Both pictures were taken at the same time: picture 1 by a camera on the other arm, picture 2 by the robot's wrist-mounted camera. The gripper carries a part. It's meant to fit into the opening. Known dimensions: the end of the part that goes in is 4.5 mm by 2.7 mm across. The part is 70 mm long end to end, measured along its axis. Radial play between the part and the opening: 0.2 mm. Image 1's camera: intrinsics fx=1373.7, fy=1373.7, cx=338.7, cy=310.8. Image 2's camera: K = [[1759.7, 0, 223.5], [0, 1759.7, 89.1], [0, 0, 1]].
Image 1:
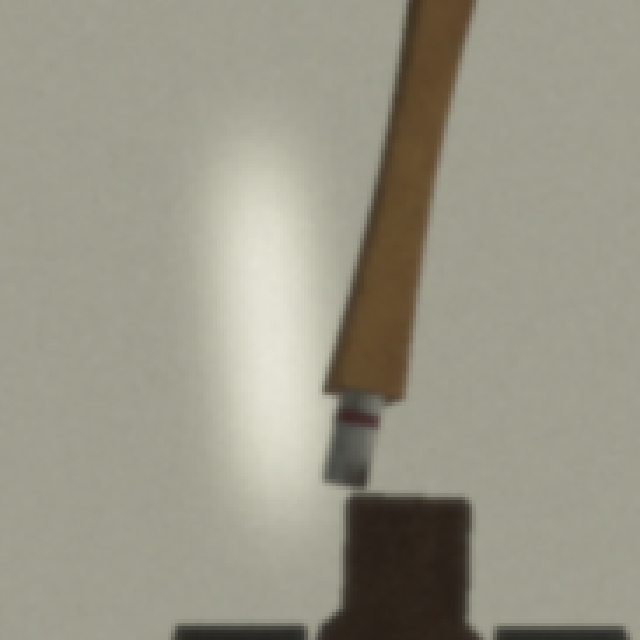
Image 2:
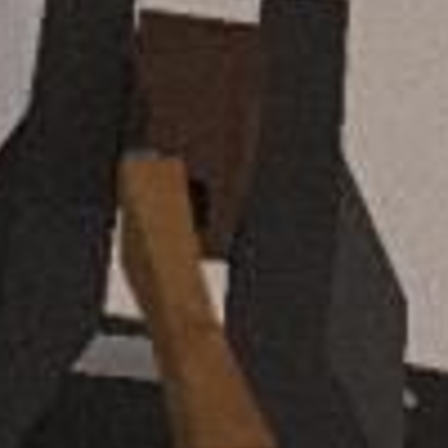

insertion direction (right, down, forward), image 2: [-0.02, -0.43, 0.90]
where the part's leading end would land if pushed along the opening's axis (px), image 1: [342, 492]
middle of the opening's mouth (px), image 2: [188, 207]
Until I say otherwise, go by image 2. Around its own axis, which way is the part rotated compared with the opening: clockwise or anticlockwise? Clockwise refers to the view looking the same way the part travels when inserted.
anticlockwise
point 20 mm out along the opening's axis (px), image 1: [417, 180]
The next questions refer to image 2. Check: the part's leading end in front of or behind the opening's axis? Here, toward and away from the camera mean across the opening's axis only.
in front
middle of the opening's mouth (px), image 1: [406, 494]
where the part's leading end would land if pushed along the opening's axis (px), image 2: [139, 173]
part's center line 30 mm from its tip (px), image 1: [432, 45]
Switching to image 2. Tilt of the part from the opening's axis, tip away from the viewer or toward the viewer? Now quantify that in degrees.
0 degrees
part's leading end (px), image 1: [343, 486]
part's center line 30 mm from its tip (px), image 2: [207, 416]
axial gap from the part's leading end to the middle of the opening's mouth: 0 mm
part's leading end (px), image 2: [139, 175]
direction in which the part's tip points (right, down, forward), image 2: [-0.18, -0.43, 0.89]
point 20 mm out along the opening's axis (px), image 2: [187, 361]
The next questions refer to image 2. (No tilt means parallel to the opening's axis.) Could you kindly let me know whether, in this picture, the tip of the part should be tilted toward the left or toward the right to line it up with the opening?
The tip should be tilted toward the right.
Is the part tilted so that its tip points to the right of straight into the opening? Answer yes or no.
no
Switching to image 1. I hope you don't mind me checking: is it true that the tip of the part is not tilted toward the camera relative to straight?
No
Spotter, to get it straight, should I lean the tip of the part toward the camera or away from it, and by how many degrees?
Away from the camera, 2°
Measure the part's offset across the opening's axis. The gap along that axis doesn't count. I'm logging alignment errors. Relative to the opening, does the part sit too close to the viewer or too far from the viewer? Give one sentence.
It sits too far from the viewer.
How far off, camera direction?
2 mm too far from the camera.
